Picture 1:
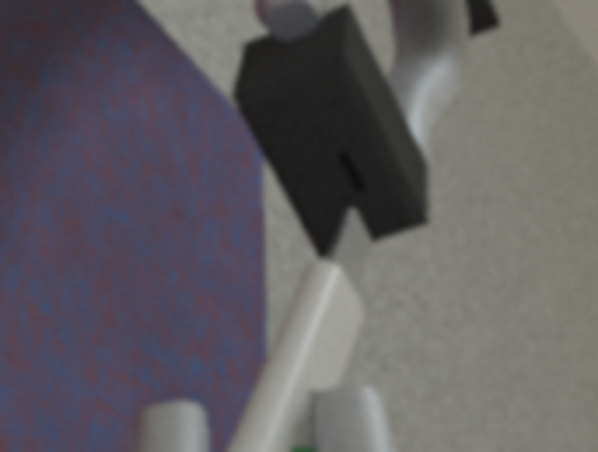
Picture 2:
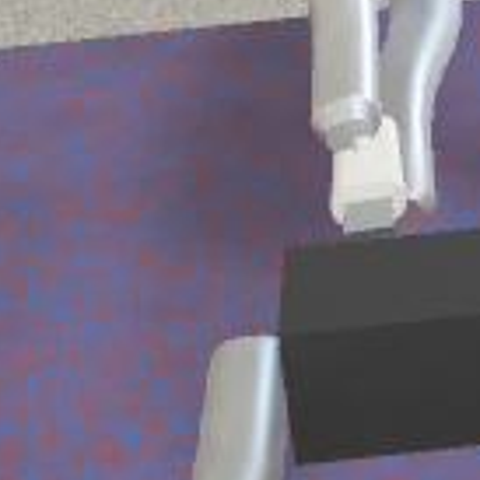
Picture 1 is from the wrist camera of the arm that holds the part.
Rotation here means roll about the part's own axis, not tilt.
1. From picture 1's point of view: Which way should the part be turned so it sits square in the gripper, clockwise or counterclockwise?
clockwise
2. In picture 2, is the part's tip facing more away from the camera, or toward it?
toward
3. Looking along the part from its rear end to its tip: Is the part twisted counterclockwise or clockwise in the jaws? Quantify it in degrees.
21° counterclockwise
